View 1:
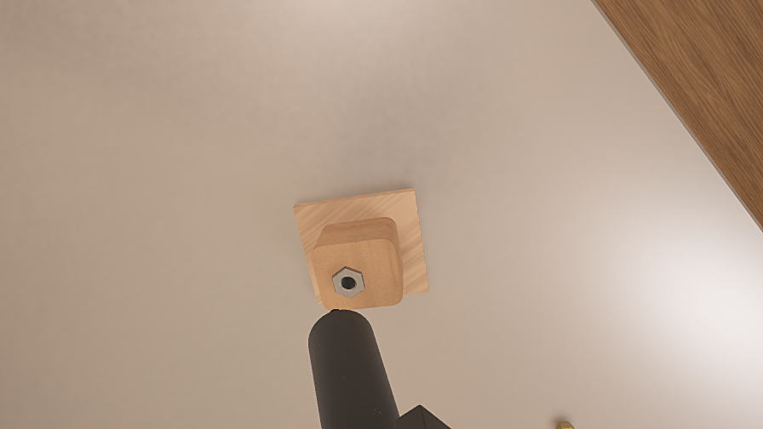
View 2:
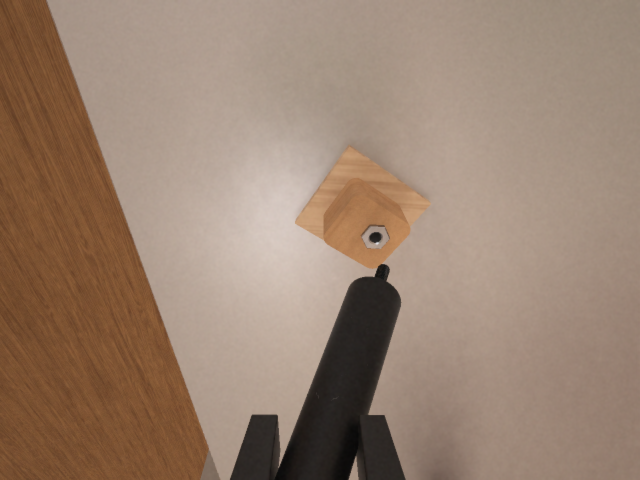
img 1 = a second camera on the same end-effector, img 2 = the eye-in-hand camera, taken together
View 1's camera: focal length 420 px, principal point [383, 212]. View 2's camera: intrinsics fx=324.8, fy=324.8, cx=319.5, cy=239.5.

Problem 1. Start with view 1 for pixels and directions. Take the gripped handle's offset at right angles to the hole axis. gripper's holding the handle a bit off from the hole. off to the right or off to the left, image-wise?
to the left
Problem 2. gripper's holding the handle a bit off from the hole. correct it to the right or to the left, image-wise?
to the right
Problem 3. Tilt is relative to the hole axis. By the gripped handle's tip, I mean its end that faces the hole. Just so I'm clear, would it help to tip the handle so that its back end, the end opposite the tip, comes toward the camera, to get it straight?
No
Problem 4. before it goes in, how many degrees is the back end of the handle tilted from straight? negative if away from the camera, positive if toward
+17°
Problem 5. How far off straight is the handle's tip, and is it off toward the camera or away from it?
17°, away from the camera
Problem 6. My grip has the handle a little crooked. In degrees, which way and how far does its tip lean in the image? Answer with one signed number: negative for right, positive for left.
11°
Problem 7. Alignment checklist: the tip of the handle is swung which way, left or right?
left
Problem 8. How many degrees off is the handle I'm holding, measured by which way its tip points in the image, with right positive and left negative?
-11°
